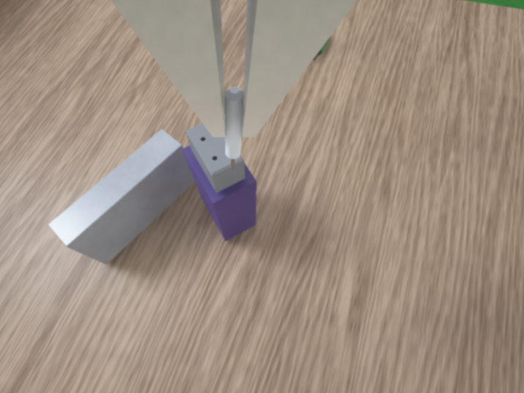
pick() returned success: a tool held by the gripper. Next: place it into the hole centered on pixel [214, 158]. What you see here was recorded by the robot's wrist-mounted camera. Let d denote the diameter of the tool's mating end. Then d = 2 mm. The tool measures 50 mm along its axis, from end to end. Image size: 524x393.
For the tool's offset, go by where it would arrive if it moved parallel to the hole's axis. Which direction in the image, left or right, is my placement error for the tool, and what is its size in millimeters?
Right, 8.5 mm

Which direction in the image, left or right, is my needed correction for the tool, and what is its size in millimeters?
Left, 8.5 mm

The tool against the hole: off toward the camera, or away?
toward the camera

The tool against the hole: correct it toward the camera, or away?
away

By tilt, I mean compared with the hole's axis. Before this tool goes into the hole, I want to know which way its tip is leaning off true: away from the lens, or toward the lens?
Toward the lens

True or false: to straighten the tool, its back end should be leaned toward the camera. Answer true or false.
true

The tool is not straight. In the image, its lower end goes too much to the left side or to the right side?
left

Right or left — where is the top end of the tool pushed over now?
It is pushed over to the right.

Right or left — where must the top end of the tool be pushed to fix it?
It must be pushed to the left.
